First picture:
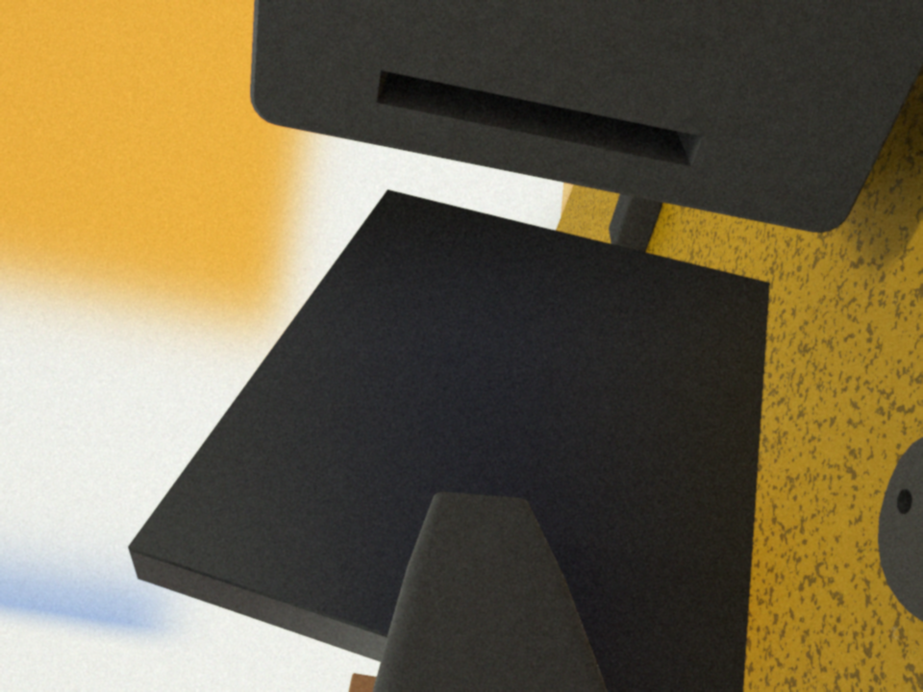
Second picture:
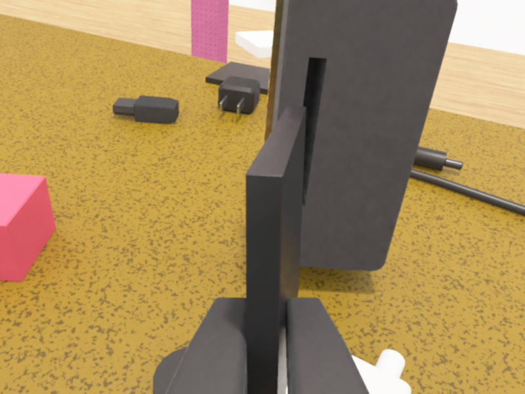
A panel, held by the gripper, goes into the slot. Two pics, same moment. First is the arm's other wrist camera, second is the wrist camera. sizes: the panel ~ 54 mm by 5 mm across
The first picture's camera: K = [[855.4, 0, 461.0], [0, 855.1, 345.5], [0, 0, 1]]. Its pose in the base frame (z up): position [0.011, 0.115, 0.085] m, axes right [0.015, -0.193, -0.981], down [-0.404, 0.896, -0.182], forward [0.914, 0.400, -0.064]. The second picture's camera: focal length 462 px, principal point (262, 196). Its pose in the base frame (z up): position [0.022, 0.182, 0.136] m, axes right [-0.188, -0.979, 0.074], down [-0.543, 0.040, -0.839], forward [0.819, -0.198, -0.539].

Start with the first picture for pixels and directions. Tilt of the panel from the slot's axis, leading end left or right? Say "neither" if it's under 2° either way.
Right

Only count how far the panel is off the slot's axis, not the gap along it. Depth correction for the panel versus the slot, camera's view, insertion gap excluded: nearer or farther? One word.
nearer

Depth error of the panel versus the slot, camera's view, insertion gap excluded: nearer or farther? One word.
farther

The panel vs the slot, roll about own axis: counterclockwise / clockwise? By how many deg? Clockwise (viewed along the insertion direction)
Counterclockwise, 5°

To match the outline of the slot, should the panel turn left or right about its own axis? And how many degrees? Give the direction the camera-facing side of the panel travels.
Right, 5°

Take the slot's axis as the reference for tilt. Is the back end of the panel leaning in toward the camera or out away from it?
away
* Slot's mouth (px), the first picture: (539, 119)
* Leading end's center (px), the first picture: (568, 247)
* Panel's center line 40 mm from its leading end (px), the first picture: (490, 453)
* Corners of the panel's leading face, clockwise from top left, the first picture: (387, 188), (770, 281), (758, 310), (387, 217)
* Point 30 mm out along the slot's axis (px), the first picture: (544, 196)
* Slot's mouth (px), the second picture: (306, 138)
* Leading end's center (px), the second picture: (293, 203)
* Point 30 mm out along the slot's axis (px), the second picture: (314, 184)
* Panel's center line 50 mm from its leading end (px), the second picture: (273, 295)
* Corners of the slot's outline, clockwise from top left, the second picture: (309, 57), (326, 58), (304, 206), (289, 205)
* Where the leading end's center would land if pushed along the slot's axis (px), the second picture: (288, 150)
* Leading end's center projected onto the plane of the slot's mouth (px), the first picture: (558, 156)
